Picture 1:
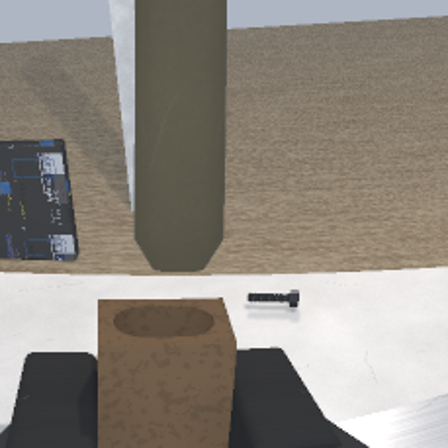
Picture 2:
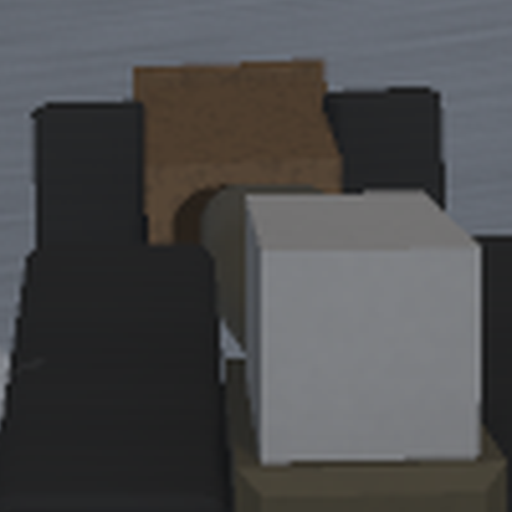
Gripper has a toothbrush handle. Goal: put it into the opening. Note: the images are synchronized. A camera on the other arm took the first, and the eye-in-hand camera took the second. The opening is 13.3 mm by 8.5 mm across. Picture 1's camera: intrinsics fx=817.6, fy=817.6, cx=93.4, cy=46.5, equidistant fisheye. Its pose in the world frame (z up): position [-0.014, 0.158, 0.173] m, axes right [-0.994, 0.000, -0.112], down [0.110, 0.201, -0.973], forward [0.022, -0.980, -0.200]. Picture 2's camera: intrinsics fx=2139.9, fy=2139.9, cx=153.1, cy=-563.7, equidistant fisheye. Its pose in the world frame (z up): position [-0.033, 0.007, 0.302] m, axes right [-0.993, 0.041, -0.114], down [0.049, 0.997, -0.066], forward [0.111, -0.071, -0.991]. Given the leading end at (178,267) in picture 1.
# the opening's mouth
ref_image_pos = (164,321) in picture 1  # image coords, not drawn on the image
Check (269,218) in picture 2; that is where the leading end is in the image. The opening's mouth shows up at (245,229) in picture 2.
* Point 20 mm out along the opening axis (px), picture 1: (168,178)
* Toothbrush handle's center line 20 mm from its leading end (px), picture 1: (180,116)
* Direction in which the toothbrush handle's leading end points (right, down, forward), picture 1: [0.00, 1.00, 0.03]
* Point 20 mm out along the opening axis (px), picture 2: (254,294)
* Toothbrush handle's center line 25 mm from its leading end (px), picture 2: (283,259)
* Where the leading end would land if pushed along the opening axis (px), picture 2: (265,199)
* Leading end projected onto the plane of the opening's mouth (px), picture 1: (176,310)
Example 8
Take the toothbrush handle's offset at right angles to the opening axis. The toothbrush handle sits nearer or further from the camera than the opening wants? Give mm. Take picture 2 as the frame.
Nearer, 3 mm.
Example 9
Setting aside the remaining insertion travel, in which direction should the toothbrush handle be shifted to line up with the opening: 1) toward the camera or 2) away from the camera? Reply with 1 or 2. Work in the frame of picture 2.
2
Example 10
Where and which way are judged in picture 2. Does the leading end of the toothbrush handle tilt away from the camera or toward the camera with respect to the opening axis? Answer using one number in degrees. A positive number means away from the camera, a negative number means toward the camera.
+8
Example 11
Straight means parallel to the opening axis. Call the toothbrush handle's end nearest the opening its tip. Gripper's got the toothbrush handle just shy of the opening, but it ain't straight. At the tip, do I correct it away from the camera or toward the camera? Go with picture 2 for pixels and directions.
Toward
